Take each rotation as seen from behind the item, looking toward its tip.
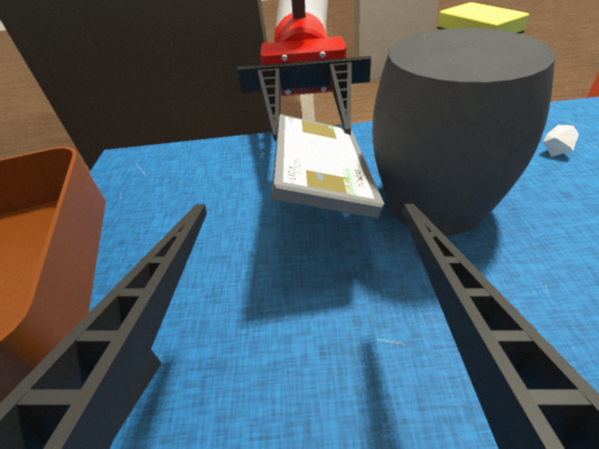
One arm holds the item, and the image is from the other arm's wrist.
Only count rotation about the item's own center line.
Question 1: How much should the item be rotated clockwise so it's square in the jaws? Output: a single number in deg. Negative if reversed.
17
